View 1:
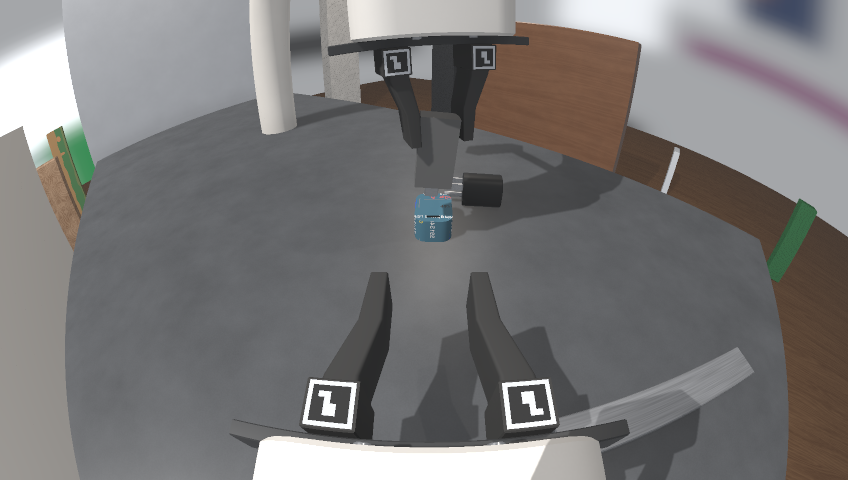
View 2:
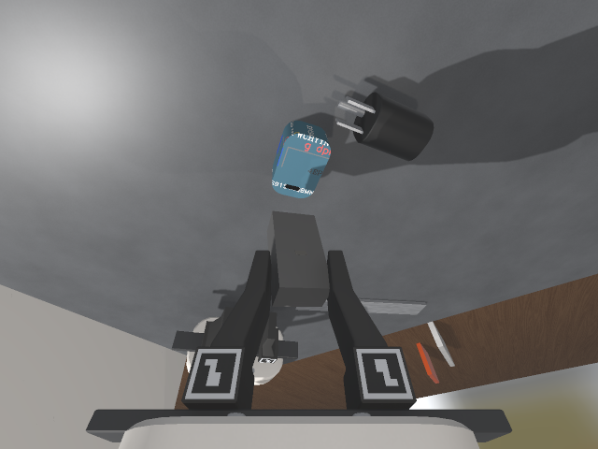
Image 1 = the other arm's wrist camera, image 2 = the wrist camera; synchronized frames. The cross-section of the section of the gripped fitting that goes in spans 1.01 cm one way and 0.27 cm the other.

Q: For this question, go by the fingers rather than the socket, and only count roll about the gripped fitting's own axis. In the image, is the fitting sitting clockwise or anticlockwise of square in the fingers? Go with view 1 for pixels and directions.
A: clockwise
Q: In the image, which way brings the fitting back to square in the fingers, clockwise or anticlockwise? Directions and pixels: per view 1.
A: anticlockwise
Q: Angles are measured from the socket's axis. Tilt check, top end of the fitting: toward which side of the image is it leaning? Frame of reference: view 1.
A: Right
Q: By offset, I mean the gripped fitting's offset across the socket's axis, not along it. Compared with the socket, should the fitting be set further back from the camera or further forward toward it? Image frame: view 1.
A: Further back
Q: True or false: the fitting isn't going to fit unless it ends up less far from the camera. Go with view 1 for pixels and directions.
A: False
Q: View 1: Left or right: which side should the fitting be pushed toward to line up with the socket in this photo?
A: right
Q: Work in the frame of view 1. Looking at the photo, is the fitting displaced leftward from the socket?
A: Yes
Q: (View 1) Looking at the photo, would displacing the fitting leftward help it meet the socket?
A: No
